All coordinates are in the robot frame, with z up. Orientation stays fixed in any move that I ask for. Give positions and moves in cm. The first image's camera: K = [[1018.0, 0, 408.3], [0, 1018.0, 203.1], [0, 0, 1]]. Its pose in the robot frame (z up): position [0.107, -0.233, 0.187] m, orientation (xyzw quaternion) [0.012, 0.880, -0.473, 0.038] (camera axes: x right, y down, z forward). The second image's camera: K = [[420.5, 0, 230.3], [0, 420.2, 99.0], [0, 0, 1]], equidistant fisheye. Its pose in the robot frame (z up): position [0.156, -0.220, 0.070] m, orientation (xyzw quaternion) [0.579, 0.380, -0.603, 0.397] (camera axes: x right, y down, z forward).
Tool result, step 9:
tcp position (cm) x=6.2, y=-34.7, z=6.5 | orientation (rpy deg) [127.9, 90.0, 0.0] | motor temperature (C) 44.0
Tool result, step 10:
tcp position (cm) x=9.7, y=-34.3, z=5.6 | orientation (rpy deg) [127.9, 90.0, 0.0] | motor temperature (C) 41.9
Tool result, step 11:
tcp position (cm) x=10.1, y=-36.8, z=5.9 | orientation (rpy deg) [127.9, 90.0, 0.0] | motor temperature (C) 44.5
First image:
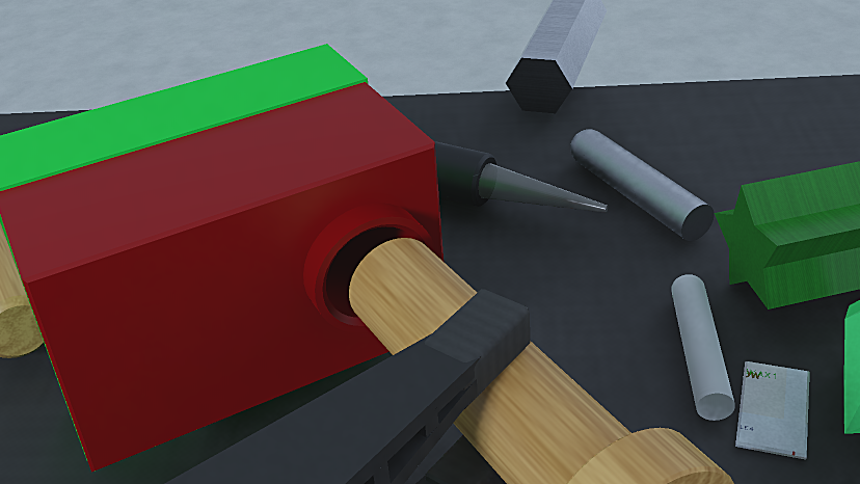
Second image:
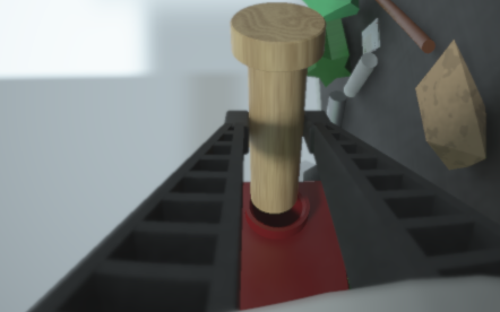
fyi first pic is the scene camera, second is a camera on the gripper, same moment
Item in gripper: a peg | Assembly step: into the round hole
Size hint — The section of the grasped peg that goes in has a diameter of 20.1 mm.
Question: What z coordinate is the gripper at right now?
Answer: 5.9
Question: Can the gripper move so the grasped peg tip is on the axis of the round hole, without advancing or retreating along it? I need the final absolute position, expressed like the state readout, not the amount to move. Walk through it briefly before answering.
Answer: Now at x=10.1, y=-36.8, z=5.9
Move by x=0.1, y=0.0, z=-0.2
x: 10.1 + 0.1 = 10.2
y: -36.8 + 0.0 = -36.8
z: 5.9 - 0.2 = 5.7
Final answer: x=10.2, y=-36.8, z=5.7
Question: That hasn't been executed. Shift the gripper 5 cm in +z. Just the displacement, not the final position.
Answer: x=0.0, y=0.0, z=5.0
